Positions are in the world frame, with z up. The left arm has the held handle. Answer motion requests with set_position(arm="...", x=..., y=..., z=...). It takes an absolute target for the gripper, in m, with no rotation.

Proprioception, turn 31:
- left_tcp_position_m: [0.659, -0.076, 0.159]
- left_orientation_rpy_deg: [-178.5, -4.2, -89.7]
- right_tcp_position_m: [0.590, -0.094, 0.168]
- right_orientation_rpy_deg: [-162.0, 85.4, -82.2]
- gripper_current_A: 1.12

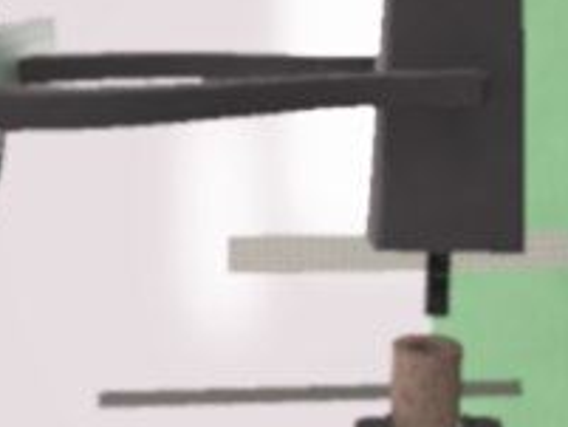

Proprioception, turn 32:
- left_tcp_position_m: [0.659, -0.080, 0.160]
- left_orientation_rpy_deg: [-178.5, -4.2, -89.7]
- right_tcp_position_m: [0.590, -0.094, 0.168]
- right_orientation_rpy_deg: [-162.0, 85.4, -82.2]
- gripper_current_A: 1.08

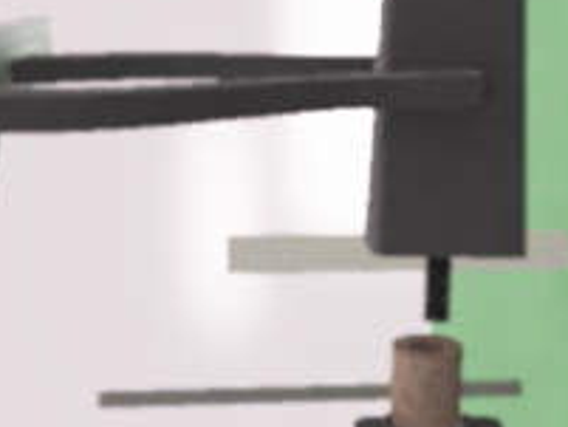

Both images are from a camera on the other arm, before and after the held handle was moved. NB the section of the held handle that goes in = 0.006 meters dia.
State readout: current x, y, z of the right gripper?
[0.590, -0.094, 0.168]

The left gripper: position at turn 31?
[0.659, -0.076, 0.159]
